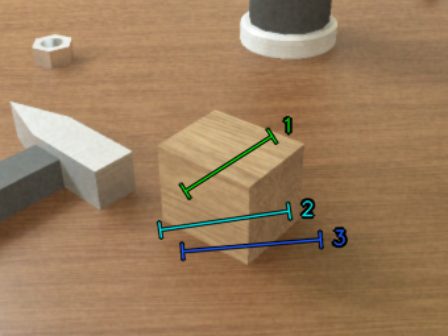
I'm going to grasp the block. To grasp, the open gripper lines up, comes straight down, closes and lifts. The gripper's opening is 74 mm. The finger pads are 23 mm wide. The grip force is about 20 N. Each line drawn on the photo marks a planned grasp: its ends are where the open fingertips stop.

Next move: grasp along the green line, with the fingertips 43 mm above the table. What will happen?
It's held firmly, and lifts cleanly.
